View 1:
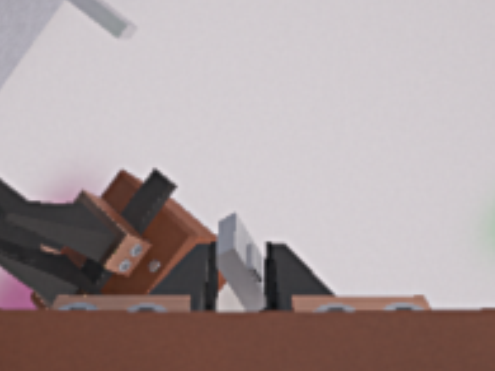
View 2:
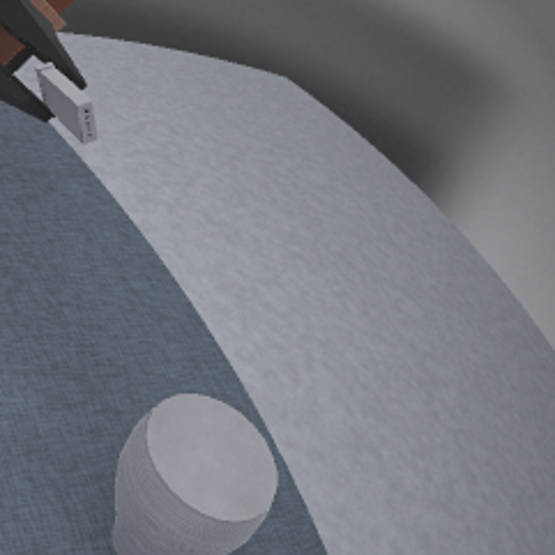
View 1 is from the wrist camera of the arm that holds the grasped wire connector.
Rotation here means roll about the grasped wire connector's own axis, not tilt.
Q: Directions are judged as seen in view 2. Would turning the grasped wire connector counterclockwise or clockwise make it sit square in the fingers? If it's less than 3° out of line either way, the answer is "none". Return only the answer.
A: counterclockwise

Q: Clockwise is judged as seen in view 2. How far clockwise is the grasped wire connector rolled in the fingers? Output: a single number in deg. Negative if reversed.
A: 29.8

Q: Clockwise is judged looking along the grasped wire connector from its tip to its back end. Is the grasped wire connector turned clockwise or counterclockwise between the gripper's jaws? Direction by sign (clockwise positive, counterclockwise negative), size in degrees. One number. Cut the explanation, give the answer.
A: 29.8
